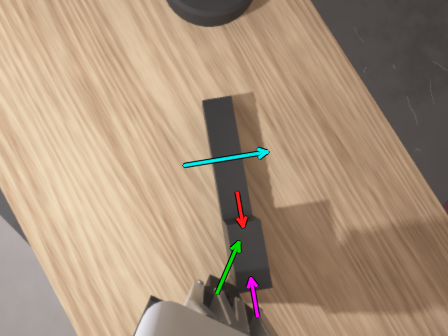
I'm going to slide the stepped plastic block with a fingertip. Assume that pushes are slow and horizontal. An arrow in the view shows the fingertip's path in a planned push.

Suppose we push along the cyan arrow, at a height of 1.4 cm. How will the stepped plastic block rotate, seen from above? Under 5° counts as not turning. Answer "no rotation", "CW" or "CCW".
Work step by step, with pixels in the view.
The push goes from (184, 165) to (266, 151).
In the view, it goes mostly right.
The center of mass is at (235, 207).
The push's line passes above the center of mass.
Pushing right, above the center of mass, turns it clockwise.
Answer: CW
